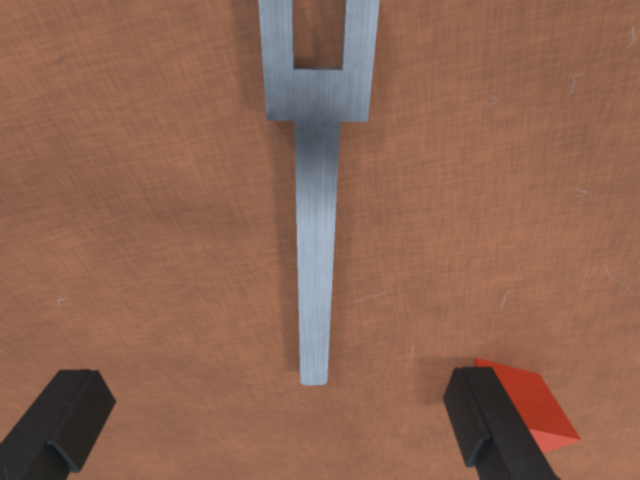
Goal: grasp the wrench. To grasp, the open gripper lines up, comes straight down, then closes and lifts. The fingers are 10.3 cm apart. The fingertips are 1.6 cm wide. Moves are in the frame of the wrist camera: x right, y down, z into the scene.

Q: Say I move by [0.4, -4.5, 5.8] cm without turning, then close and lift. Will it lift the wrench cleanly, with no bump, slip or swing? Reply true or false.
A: true
